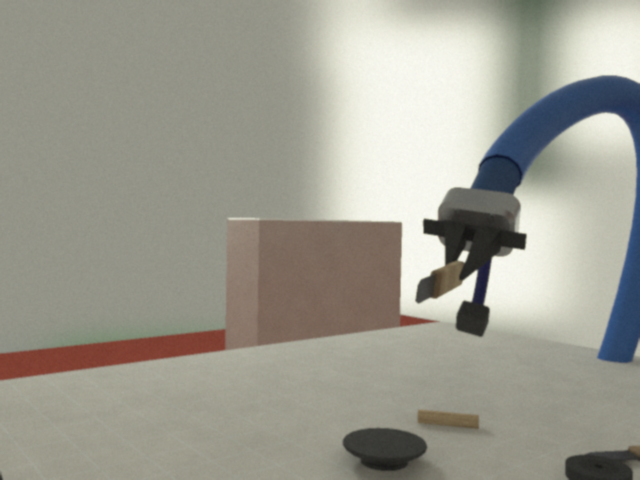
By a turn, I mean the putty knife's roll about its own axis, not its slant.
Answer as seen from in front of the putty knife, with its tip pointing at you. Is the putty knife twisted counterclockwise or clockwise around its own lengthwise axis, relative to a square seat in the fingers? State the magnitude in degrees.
0°
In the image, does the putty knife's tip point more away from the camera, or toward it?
Toward
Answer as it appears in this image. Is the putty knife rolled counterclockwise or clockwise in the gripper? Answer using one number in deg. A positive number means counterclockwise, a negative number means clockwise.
0
